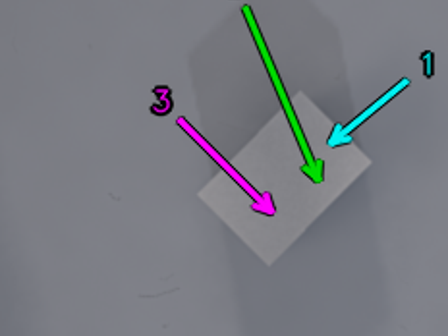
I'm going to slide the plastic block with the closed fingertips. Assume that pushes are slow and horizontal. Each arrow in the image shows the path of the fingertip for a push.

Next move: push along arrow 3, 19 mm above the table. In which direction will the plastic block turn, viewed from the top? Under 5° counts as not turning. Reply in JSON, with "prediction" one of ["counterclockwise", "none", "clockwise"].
{"prediction": "counterclockwise"}
